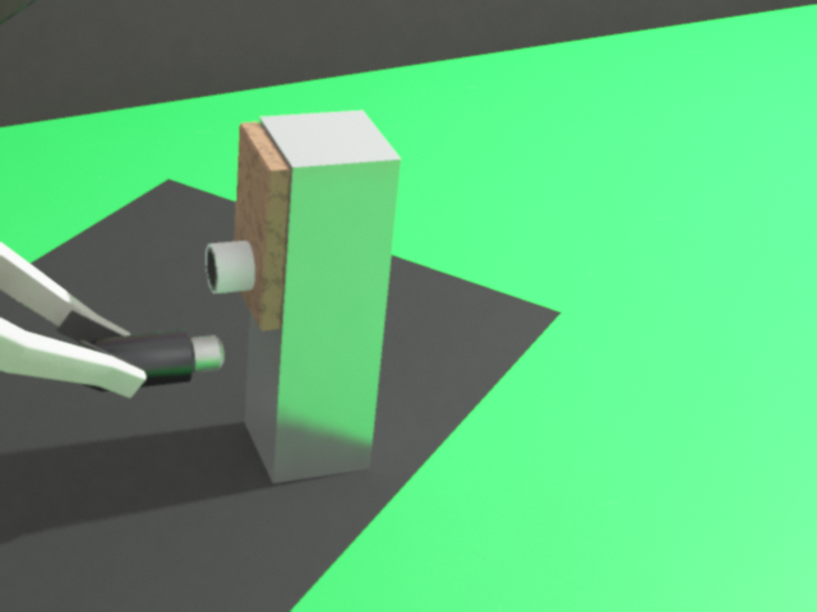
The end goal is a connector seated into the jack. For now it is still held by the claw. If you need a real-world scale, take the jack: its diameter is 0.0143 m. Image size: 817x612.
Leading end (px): (221, 352)
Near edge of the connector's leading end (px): (223, 352)
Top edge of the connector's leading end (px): (219, 340)
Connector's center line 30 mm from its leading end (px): (146, 360)
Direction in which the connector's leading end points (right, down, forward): [0.94, -0.10, 0.34]
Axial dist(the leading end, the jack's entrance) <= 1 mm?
Yes
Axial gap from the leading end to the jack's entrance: 0.2 mm
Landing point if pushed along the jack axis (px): (221, 352)
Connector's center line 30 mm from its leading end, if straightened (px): (146, 360)
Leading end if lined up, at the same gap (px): (211, 268)
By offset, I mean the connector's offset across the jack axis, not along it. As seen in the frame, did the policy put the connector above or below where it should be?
Below
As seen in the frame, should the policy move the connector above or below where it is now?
Above
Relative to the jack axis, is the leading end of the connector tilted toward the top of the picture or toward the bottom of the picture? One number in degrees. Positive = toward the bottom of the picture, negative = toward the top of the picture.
0
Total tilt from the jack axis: 1 degree
